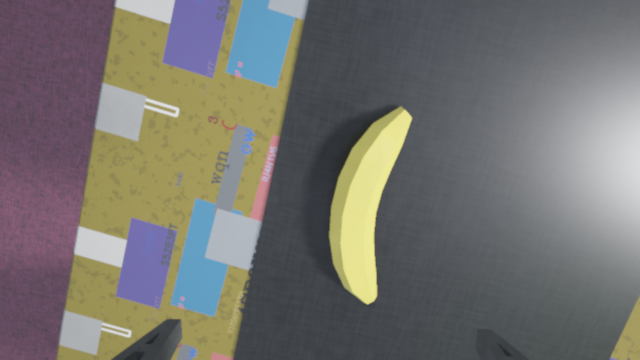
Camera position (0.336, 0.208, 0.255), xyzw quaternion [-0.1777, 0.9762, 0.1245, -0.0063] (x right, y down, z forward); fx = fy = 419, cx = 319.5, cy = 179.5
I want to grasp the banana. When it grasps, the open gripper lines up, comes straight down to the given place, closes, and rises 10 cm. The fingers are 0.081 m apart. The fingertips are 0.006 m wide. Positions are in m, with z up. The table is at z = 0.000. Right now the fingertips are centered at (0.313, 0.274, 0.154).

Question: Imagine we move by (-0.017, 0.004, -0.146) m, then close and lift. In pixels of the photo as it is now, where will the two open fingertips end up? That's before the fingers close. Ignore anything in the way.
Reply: (289, 204) and (420, 207)

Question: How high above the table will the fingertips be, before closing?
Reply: 0.008 m

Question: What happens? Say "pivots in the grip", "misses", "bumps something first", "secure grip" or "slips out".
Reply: secure grip

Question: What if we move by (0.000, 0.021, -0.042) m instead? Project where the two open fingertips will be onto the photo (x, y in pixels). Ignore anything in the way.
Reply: (206, 308) and (416, 315)

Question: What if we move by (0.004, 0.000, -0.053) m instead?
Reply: (217, 247) and (421, 252)

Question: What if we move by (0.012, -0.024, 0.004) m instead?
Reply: (156, 242) and (478, 251)

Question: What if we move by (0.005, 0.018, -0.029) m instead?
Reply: (184, 317) and (414, 325)
